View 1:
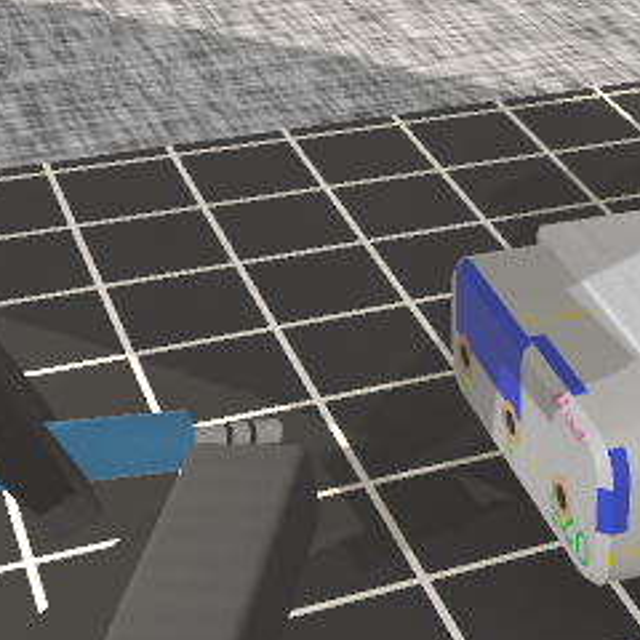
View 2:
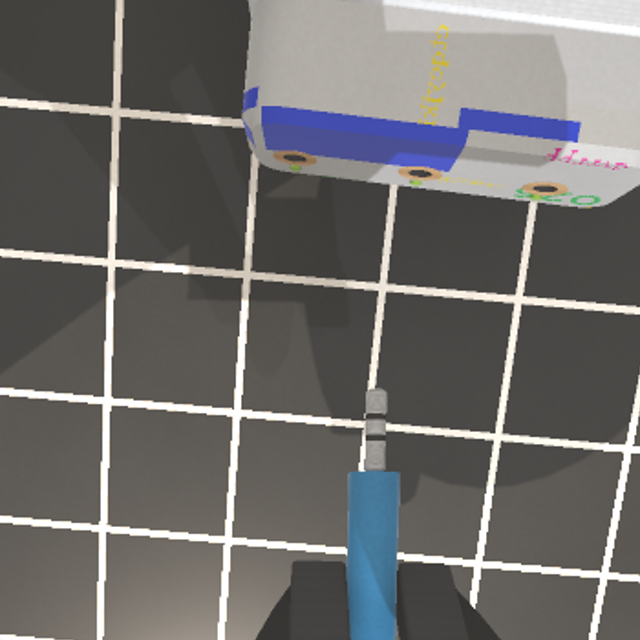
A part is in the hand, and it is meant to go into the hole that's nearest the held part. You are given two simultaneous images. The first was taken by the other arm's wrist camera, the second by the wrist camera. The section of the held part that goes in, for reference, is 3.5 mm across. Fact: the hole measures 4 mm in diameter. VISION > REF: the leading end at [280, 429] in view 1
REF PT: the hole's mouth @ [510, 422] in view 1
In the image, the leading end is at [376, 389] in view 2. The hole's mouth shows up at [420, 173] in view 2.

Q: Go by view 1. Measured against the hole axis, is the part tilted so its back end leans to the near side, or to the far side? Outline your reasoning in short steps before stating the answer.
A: If it were straight, the part would be seen about 80° from end-on
It's seen about 70° from end-on
Its back end leans 80 - 70 = 10° to the near side, so its leading end points to the far side
Final answer: Near side
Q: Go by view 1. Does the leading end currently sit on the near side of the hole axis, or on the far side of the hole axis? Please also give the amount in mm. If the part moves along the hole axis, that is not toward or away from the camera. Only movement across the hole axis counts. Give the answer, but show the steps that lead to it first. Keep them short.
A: View 1: leading end at [280, 429], hole at [510, 422]
View 2: leading end at [376, 389], hole at [420, 173]
Let g be the gap along the axis, d the offset away from view 1's camera, and s the offset downward in view 1
s ≈ -5.9 mm
In view 1 it looks 33.5 mm out along the axis: 0.95 g + 0.3 d = 33.5
In view 2 it looks -2.0 mm across the axis (right is positive): -0.87 d + 0.5 s = -2.0
Solving: g = 35.6 mm, d = -1.1 mm
Final answer: Near side, 1.1 mm
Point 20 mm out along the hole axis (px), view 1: [387, 447]
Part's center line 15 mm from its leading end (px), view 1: [179, 440]
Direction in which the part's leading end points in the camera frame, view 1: [0.83, -0.10, 0.55]
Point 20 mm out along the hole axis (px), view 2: [401, 299]
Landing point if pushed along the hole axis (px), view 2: [408, 161]
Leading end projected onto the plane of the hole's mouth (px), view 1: [504, 385]
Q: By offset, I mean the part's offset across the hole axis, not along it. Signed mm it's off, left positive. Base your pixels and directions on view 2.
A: 2.1 mm
